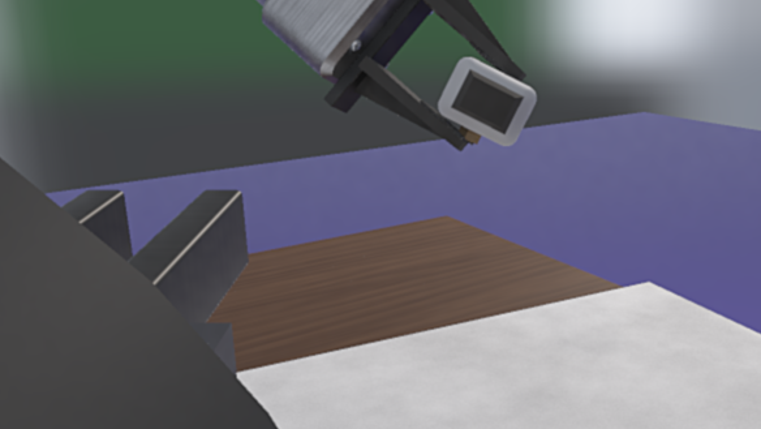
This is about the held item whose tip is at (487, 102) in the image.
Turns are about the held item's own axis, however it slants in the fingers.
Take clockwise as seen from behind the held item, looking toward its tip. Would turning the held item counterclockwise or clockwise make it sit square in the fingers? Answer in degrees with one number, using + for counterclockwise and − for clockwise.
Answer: 14
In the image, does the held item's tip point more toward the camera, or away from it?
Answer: Toward
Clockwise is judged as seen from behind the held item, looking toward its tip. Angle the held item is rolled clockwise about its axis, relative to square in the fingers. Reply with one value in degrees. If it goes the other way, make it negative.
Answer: 14
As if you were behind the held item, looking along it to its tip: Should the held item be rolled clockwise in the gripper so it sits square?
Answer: No
